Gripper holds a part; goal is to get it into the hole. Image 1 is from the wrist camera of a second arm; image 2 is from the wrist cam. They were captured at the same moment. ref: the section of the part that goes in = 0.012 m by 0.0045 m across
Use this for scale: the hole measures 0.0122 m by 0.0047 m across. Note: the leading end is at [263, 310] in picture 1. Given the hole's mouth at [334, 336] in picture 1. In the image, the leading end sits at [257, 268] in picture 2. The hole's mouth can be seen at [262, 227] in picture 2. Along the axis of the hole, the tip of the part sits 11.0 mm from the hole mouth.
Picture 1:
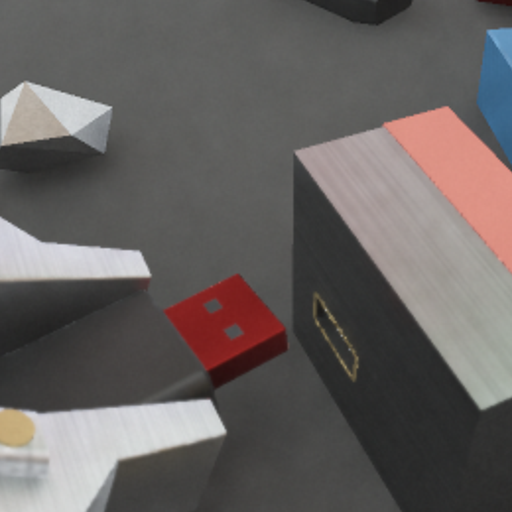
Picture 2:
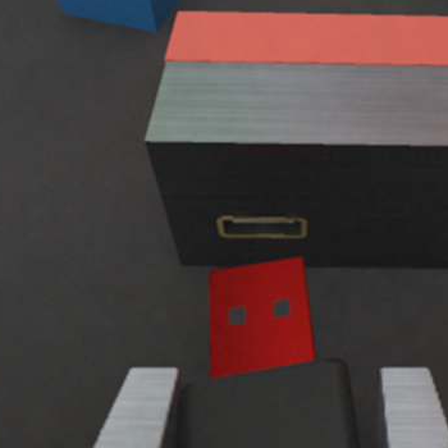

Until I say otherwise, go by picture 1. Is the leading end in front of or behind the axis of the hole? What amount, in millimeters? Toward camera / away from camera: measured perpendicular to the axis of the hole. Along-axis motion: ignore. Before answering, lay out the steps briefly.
Picture 1: leading end at [263, 310], hole at [334, 336]
Picture 2: leading end at [257, 268], hole at [262, 227]
Let g be the gap along the axis, d the offset away from picture 1's camera, and s the offset downward in picture 1
s ≈ -6.3 mm
In picture 1 it looks 7.6 mm out along the axis: 0.95 g + 0.31 d + 0.01 s = 7.6
In picture 2 it looks -0.2 mm across the axis (right is positive): -0.56 d + 0.83 s = -0.2
Solving: g = 11.0 mm, d = -9.0 mm
So: In front, 9.0 mm

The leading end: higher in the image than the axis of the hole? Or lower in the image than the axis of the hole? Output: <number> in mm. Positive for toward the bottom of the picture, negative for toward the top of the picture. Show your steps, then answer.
Leading end at [263, 310], hole at [334, 336]
Gap along the axis ≈ 11.0 mm
Pushed straight in, it lands at [339, 285]
Its miss has a component of 46.1 px toward the top of the picture
Scale that way ≈ 7.28 px/mm
Offset = 46.1 / 7.28 = 6.3 mm
So: -6.3

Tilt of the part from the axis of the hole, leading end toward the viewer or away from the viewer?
Away

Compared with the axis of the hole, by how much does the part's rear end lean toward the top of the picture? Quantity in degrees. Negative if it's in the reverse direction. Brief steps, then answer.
Leading end at [263, 310]
20 mm back along its center line: [125, 381]
If it were straight, that would be at [115, 356]
The difference has a component of 26.5 px toward the bottom of the picture
At about 8.04 px/mm, that's 26.5 / 8.04 = 3.3 mm
Its rear end leans asin(3.3 / 20) = 9° that way, so its leading end points toward the top of the picture
So: -9

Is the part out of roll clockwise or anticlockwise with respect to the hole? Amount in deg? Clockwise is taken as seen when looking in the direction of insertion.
Anticlockwise, 2°

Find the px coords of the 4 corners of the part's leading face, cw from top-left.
[238, 271], [287, 327], [289, 350], [242, 294]

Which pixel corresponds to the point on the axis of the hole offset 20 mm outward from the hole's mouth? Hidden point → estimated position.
[201, 380]

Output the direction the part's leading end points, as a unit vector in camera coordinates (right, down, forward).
[0.85, -0.39, 0.36]

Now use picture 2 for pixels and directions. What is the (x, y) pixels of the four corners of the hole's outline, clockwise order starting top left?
[222, 219], [301, 220], [301, 235], [224, 234]

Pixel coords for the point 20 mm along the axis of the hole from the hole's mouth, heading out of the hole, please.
[250, 377]

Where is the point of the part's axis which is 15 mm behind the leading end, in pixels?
[267, 410]

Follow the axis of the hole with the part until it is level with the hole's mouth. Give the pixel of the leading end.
[263, 190]
